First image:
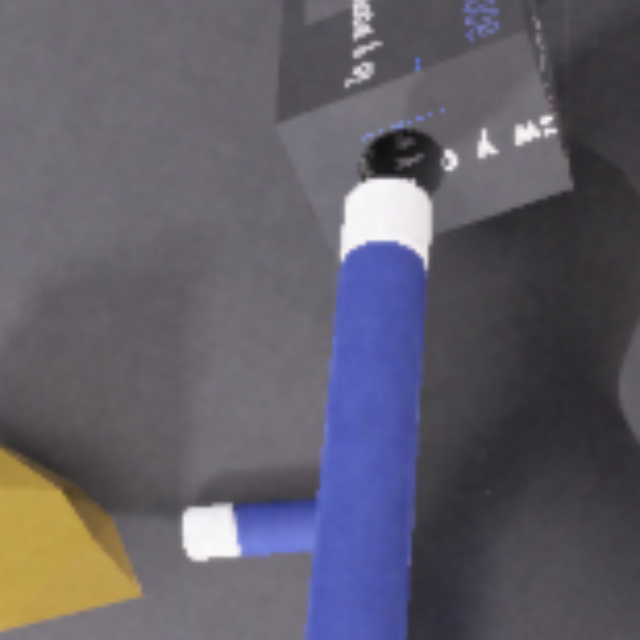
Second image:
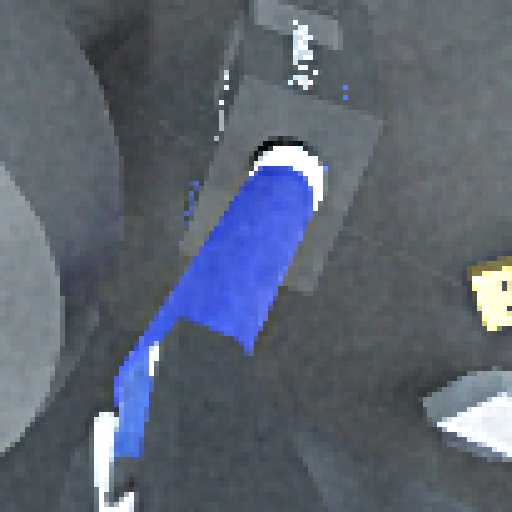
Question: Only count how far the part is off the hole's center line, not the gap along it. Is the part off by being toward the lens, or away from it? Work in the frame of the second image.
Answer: Toward the lens, 2 mm.
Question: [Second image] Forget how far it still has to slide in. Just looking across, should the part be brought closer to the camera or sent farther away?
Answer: farther away
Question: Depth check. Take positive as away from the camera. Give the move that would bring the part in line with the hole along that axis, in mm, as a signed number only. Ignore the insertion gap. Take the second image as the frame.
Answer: +2
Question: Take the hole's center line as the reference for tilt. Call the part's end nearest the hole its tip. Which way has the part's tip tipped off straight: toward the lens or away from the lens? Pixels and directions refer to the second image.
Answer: Away from the lens, by 12°.
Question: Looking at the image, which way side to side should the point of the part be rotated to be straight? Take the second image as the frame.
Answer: Left
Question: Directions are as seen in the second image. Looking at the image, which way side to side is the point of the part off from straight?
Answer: Right
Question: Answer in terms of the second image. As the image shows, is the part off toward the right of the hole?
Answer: Yes
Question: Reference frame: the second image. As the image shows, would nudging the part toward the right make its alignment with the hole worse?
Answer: Yes
